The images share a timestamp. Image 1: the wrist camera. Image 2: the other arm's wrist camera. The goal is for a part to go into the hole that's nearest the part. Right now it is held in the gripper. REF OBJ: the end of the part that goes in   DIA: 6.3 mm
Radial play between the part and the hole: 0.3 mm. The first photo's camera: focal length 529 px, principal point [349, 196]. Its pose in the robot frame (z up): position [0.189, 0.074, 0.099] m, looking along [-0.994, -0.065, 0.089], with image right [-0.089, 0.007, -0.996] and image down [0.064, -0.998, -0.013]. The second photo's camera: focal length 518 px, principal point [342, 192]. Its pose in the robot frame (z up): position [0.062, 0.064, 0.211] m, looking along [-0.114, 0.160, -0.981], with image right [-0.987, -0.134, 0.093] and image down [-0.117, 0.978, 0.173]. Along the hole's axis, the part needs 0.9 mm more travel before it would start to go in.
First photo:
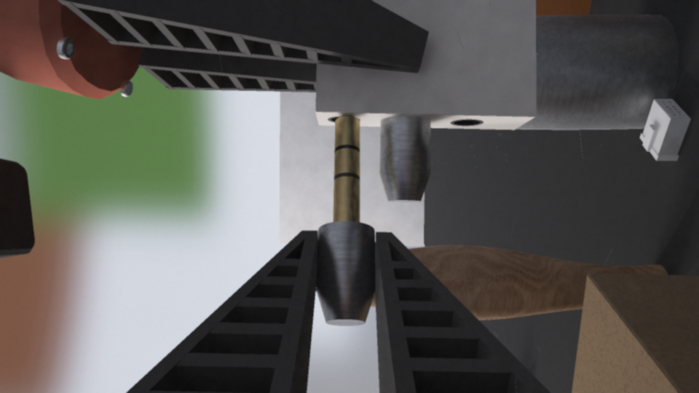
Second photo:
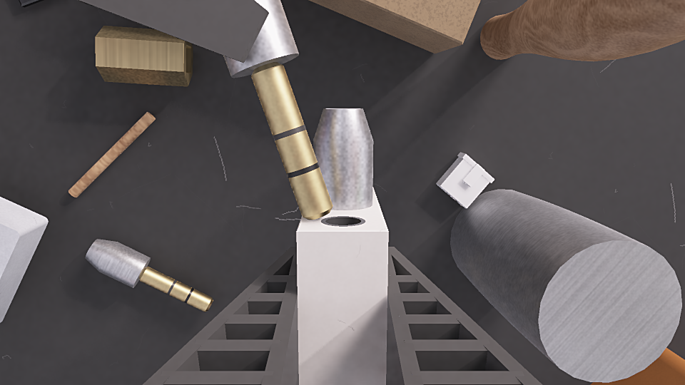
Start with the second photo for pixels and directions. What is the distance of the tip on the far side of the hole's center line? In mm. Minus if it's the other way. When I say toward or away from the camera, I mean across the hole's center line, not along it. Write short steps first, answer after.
The second photo: tip at [319, 215], hole at [343, 221]
The first photo: tip at [347, 119], hole at [344, 119]
Let g be the gap along the axis, d the offset away from the second photo's camera, and s the offset to the right in the second photo
s ≈ -4.6 mm
In the second photo it looks 1.1 mm out along the axis: 0.97 g + 0.23 d + 0.01 s = 1.1
In the first photo it looks 0.9 mm across the axis (right is positive): 1.0 d + 0.03 s = 0.9
Solving: g = 0.9 mm, d = 1.0 mm
Answer: +1.0

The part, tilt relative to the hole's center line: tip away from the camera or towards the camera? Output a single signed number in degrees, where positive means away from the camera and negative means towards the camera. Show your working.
If it were straight, the part would be seen about 77° from end-on
It's seen about 79° from end-on
Its tail end leans 79 - 77 = 2° away from the camera, so its tip points towards the camera
Answer: -2

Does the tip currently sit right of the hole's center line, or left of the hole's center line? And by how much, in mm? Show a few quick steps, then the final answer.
Tip at [319, 215], hole at [343, 221]
Gap along the axis ≈ 0.9 mm
Pushed straight in, it lands at [319, 220]
Its miss has a component of 23.9 px left
Scale that way ≈ 5.16 px/mm
Offset = 23.9 / 5.16 = 4.6 mm
Answer: left, 4.6 mm

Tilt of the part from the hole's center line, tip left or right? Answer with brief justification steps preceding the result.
Tip at [319, 215]
30 mm back along its center line: [265, 65]
If it were straight, that would be at [318, 56]
The difference has a component of 52.9 px left
At about 5.43 px/mm, that's 52.9 / 5.43 = 9.7 mm
Its tail end leans asin(9.7 / 30) = 19° that way, so its tip points right
Answer: right
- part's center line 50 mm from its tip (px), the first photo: [345, 317]
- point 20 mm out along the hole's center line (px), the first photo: [342, 195]
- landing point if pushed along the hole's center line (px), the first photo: [347, 116]

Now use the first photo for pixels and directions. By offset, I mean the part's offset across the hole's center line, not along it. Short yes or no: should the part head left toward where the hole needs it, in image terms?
Yes

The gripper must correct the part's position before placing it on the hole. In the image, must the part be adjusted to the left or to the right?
To the left
